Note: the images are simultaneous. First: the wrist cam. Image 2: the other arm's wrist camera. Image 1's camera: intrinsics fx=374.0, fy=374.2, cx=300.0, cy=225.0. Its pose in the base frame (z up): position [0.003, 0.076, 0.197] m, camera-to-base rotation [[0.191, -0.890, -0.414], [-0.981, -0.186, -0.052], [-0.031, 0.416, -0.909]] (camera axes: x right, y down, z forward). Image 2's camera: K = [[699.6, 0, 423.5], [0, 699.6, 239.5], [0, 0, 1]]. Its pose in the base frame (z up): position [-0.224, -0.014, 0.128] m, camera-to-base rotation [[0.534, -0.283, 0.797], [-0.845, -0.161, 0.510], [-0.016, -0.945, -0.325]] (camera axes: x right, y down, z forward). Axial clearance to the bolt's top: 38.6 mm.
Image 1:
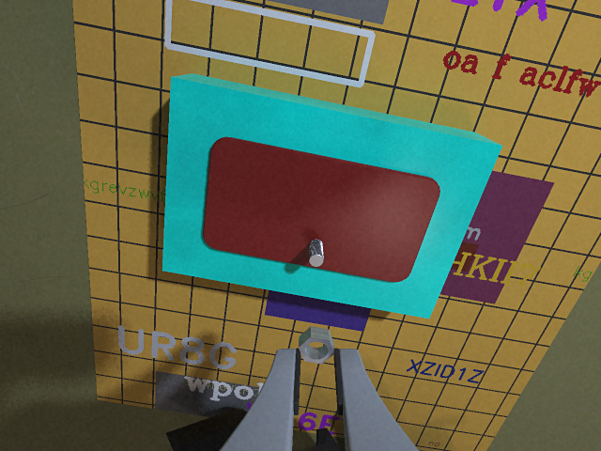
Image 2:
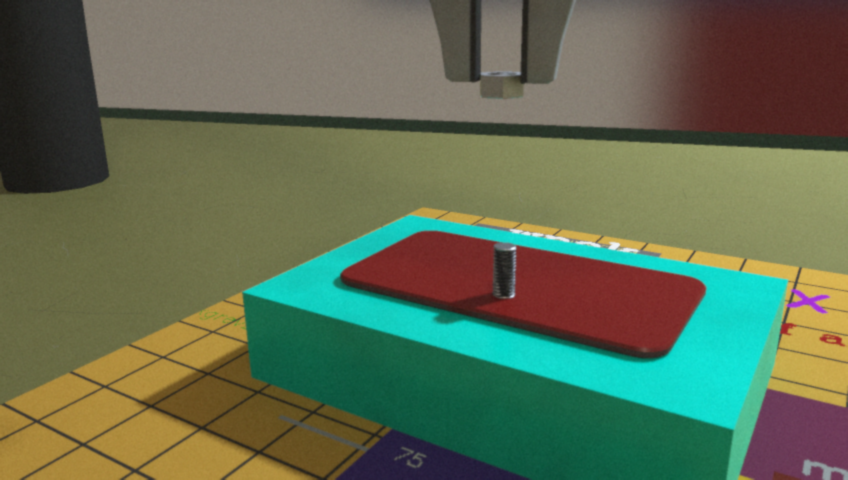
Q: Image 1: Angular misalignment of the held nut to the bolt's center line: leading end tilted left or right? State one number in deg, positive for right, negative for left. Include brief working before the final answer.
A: Leading end at (316,339)
10 mm back along its center line: (316,363)
If it were straight, that would be at (316,363)
The difference has a component of 0.0 px right
At about 3.48 px/mm, that's 0.0 / 3.48 = 0.0 mm
Its tail end leans asin(0.0 / 10) = 0° that way
Final answer: 0
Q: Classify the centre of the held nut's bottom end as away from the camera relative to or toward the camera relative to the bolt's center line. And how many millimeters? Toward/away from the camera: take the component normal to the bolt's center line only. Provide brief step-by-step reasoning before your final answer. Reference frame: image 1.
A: Image 1: leading end at (316,339), bolt at (316,260)
Image 2: leading end at (501,96), bolt at (504,245)
Let g be the gap along the axis, d the offset away from image 1's camera, and s the offset to the right in image 1
s ≈ -0.3 mm
In image 1 it looks 24.3 mm out along the axis: 0.5 g + 0.87 d = 24.3
In image 2 it looks 34.6 mm out along the axis: 0.94 g - 0.32 d - 0.07 s = 34.6
Solving: g = 38.7 mm, d = 5.7 mm
Final answer: 5.7 mm away
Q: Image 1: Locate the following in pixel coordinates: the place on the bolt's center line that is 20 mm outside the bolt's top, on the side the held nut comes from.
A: (316,289)
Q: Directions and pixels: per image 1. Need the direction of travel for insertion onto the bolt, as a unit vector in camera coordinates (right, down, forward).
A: [0.03, -0.42, 0.91]
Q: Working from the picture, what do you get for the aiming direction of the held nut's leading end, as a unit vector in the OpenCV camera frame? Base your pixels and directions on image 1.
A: [0.03, -0.42, 0.91]
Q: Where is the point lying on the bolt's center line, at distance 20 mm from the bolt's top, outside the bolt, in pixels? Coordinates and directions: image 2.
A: (506,169)
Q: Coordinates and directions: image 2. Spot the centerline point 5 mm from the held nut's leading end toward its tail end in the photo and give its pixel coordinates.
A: (501,74)
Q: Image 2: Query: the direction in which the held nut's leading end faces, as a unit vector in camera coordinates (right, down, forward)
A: [0.02, 0.95, 0.33]
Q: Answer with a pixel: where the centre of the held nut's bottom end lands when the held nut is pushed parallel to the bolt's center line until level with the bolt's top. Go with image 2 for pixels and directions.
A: (498,252)
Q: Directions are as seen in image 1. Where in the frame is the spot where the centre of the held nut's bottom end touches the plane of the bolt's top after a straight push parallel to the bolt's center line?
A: (315,273)
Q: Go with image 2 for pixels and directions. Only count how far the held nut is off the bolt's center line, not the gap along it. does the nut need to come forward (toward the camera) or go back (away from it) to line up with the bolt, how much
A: back, 5.5 mm
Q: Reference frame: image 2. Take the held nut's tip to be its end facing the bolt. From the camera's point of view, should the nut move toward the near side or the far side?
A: Toward the far side.
